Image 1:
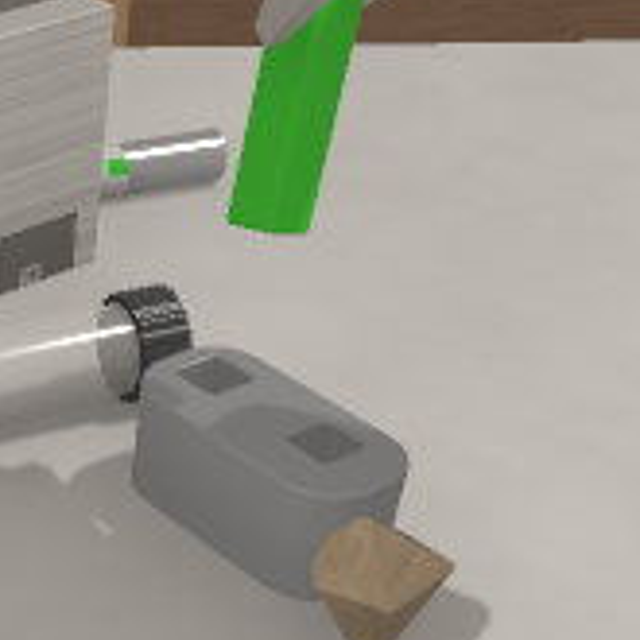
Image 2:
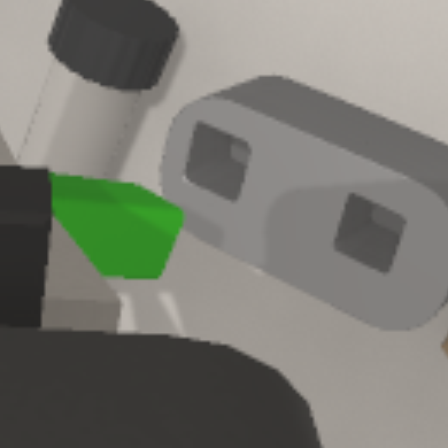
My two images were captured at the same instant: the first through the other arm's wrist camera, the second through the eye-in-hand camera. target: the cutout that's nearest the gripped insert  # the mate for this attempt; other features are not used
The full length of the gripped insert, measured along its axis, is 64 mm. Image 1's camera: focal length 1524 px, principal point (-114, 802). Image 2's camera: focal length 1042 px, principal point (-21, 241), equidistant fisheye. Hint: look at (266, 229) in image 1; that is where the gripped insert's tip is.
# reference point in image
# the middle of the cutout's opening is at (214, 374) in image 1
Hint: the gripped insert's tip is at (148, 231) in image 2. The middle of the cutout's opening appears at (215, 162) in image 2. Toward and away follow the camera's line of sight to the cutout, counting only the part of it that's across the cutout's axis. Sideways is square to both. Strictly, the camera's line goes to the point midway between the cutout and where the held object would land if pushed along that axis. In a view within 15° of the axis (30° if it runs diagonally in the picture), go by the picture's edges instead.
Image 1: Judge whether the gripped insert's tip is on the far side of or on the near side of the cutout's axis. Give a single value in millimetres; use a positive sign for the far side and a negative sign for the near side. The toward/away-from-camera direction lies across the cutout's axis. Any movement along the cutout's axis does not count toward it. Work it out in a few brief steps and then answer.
Image 1: tip at (266, 229), cutout at (214, 374)
Image 2: tip at (148, 231), cutout at (215, 162)
Let g be the gap along the axis, d the offset away from image 1's camera, and s the offset to the right in image 1
s ≈ 5.8 mm
In image 1 it looks 27.7 mm out along the axis: 0.87 g + 0.49 d = 27.7
In image 2 it looks 5.3 mm across the axis (down is positive): -1.0 d + 0.01 s = 5.3
Solving: g = 34.8 mm, d = -5.2 mm
Final answer: -5.2
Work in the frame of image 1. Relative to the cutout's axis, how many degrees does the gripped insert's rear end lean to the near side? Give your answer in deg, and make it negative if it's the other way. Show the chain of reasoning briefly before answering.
If it were straight, the gripped insert would be seen about 66° from end-on
It's seen about 85° from end-on
Its rear end leans 85 - 66 = 19° to the far side, so its tip points to the near side
Final answer: -19
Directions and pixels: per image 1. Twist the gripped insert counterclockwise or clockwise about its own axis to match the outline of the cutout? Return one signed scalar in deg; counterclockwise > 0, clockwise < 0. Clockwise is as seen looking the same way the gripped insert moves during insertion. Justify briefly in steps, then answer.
Across its tip, its midline runs from (246, 224) to (287, 234)
Matched to the cutout, that would run from (246, 224) to (287, 234)
So it's rolled about 0°
Final answer: 0
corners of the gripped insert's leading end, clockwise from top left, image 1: (227, 223), (265, 225), (306, 235), (268, 233)
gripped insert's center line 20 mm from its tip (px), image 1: (291, 117)
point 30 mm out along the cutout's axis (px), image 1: (234, 238)
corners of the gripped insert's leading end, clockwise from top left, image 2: (137, 186), (185, 214), (159, 276), (113, 246)
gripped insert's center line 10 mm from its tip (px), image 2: (108, 228)
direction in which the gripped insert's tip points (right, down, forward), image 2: [0.73, 0.04, 0.68]
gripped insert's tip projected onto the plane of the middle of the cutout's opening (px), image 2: (251, 177)
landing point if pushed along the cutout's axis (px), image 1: (240, 389)
